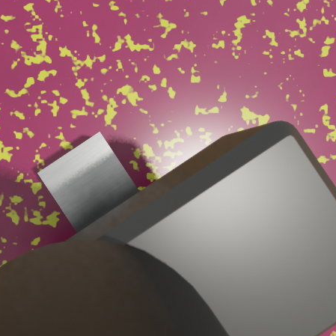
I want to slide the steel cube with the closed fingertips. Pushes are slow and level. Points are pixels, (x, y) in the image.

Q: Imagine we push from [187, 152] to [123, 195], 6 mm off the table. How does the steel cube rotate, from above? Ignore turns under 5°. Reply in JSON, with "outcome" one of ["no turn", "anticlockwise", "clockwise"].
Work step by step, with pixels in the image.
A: In the image, it goes mostly left.
The center of mass is at [91, 181].
The push's line passes below the center of mass.
Pushing left, below the center of mass, turns it clockwise.
Answer: {"outcome": "clockwise"}
